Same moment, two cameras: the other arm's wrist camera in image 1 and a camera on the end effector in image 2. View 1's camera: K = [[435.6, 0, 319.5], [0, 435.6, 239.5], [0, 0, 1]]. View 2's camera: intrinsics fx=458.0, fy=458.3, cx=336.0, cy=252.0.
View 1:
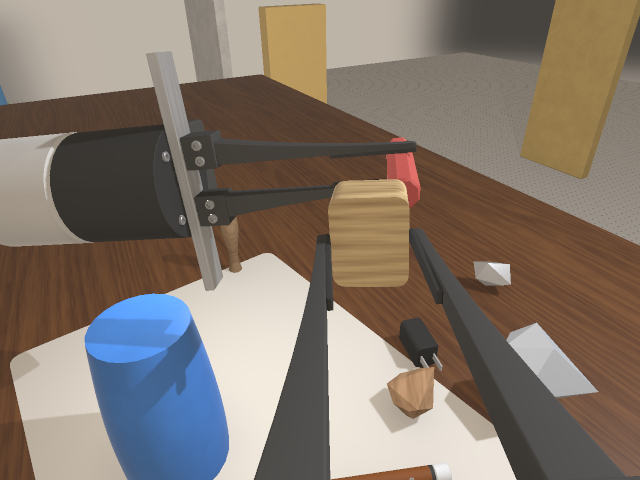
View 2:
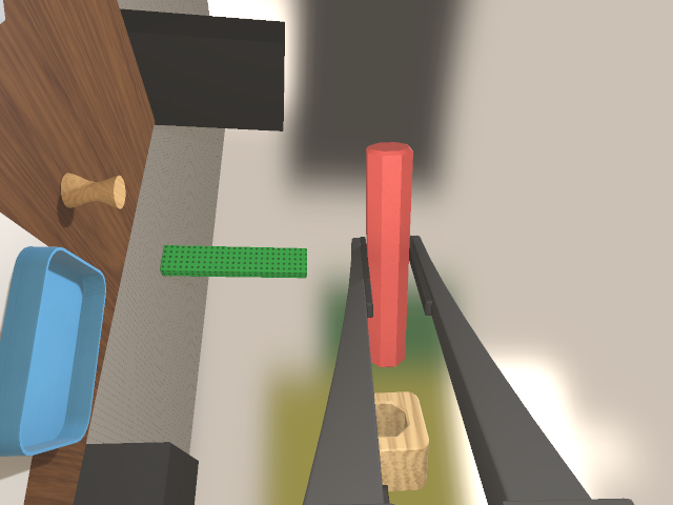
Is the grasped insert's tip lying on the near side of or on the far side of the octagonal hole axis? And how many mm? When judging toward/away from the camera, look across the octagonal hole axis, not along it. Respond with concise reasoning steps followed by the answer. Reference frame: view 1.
View 1: tip at (403, 194), octagonal hole at (371, 213)
View 2: tip at (385, 357), octagonal hole at (385, 418)
Let g be the gap along the axis, d the offset away from view 1's camera, and s the offset to the right in view 1
s ≈ 12.9 mm
In view 1 it looks 8.8 mm out along the axis: 0.37 g - 0.92 d + 0.1 s = 8.8
In view 2 it looks 20.9 mm out along the axis: 0.7 g - 0.08 d + 0.71 s = 20.9
Solving: g = 16.6 mm, d = -1.5 mm
So: near side, 1.5 mm
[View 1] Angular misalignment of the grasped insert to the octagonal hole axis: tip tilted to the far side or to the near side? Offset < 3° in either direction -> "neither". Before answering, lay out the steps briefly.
Tip at (403, 194)
50 mm back along its center line: (399, 161)
If it were straight, that would be at (399, 162)
The difference has a component of 0.7 px to the near side
At about 1.91 px/mm, that's 0.7 / 1.91 = 0.4 mm
Its rear end leans asin(0.4 / 50) = 0° that way
So: neither
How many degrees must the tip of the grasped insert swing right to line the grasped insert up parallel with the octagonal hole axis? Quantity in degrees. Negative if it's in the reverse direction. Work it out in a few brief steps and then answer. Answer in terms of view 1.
Tip at (403, 194)
50 mm back along its center line: (399, 161)
If it were straight, that would be at (399, 162)
The difference has a component of 0.0 px left
At about 1.99 px/mm, that's 0.0 / 1.99 = 0.0 mm
Its rear end leans asin(0.0 / 50) = 0° that way
So: 0
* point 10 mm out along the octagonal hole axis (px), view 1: (372, 204)
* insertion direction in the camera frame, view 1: [-0.13, 0.42, -0.90]
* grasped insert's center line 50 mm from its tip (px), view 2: (387, 230)
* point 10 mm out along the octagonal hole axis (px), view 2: (385, 396)
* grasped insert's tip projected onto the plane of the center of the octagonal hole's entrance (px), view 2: (385, 392)
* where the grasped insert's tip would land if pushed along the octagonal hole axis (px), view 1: (405, 209)
